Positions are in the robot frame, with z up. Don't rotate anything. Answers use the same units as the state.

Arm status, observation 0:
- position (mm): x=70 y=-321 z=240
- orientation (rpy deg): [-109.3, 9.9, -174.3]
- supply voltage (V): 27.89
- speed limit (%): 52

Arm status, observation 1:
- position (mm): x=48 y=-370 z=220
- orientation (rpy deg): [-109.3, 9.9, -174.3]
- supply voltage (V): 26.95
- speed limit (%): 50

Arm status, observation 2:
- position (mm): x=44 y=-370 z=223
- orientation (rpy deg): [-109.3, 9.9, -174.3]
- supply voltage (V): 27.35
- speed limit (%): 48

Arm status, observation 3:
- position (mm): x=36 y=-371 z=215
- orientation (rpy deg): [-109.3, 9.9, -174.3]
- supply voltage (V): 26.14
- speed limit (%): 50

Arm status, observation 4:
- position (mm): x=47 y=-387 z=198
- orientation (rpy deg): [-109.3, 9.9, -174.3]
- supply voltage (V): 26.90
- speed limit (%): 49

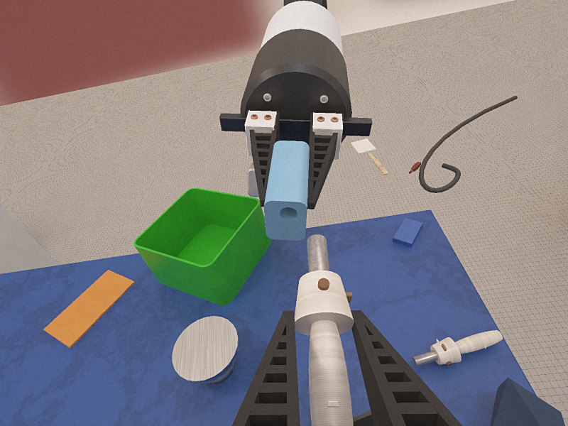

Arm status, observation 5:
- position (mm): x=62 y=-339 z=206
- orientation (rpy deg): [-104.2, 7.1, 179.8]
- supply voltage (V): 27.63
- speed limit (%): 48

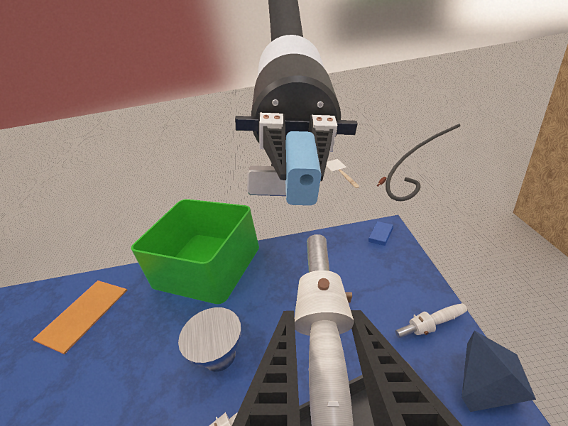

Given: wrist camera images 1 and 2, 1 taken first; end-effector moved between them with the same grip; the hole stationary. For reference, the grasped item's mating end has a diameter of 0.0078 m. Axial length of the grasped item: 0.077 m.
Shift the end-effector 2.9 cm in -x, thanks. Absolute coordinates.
x=33 y=-339 z=206
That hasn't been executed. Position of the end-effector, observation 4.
x=47 y=-387 z=198
